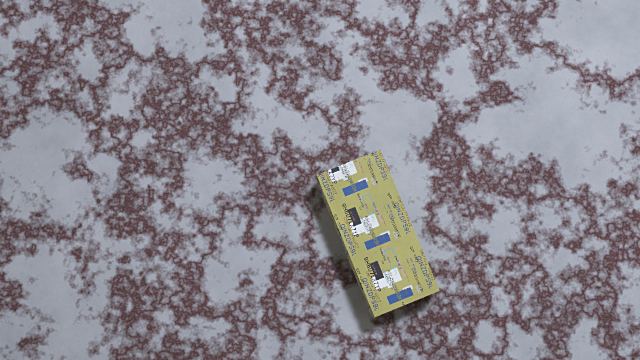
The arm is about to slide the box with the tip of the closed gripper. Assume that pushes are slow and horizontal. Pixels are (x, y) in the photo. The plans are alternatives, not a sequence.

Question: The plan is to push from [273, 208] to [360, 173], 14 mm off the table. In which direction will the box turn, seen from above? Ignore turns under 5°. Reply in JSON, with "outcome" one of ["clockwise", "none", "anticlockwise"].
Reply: {"outcome": "clockwise"}

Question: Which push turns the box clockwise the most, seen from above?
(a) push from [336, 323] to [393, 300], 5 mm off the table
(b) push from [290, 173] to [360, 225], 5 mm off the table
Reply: (b)

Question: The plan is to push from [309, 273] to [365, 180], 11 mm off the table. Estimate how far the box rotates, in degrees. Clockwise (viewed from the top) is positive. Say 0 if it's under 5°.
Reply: 39

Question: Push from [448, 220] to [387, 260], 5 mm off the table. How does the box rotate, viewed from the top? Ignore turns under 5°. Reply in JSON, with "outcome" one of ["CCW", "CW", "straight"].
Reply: {"outcome": "CW"}

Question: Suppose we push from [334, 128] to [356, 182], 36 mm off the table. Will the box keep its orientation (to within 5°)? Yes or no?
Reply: Yes

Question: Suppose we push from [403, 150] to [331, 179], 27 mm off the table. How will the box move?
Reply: It slides, and turns counterclockwise by about 40° (seen from above).
